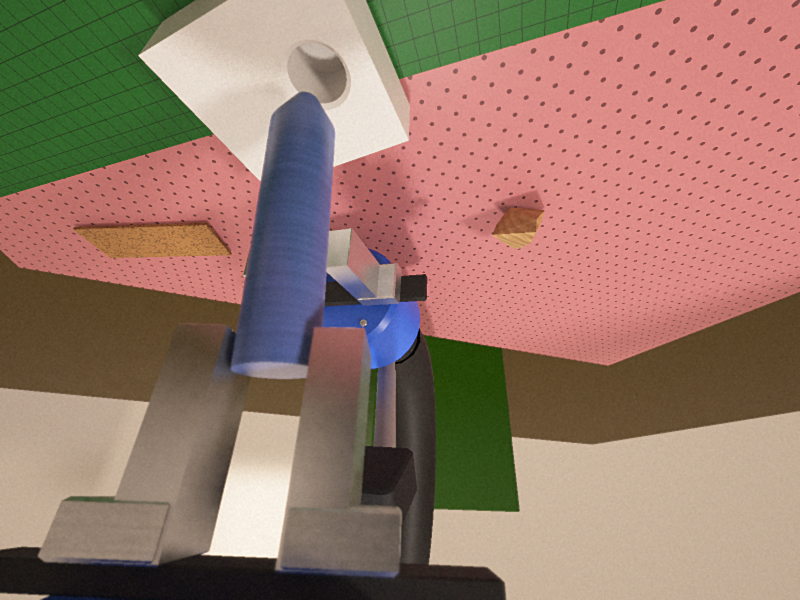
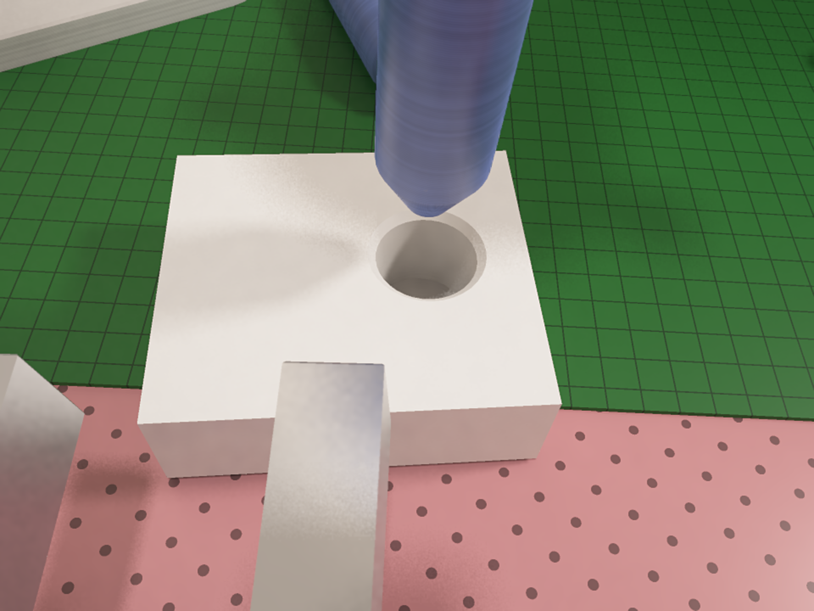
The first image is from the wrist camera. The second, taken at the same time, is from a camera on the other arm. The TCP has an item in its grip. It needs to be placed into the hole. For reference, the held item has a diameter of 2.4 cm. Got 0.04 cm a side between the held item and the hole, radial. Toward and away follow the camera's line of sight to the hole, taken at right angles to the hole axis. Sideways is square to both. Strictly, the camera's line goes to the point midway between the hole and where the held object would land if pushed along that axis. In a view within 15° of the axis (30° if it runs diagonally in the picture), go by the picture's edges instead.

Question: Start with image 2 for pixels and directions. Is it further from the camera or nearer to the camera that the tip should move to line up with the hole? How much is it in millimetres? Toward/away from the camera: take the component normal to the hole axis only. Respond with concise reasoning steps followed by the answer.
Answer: Image 2: tip at [427, 198], hole at [427, 252]
Image 1: tip at [306, 103], hole at [316, 78]
Let g be the gap along the axis, d the offset away from image 2's camera, and s the offset to the right in image 2
s ≈ -1.2 mm
In image 2 it looks 11.9 mm out along the axis: 0.64 g + 0.77 d = 11.9
In image 1 it looks 9.7 mm out along the axis: 0.53 g - 0.67 d - 0.52 s = 9.7
Solving: g = 17.9 mm, d = 0.6 mm
Answer: 0.6 mm nearer
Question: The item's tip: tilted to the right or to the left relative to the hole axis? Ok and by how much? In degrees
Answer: 1° left
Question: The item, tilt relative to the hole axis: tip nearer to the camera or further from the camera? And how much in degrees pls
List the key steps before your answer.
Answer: Tip at [427, 198]
30 mm back along its center line: [440, 100]
If it were straight, that would be at [439, 85]
The difference has a component of 13.7 px nearer to the camera
At about 3.47 px/mm, that's 13.7 / 3.47 = 3.9 mm
Its rear end leans asin(3.9 / 30) = 7° that way, so its tip points further from the camera
Answer: 7° further
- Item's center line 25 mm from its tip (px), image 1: [301, 152]
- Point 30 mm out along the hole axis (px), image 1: [305, 123]
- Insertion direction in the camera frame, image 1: [0.03, -0.87, 0.49]
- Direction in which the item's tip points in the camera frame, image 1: [-0.02, -0.93, 0.38]
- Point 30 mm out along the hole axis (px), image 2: [437, 159]
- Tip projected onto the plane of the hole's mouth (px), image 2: [422, 250]
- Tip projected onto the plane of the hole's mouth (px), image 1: [313, 77]
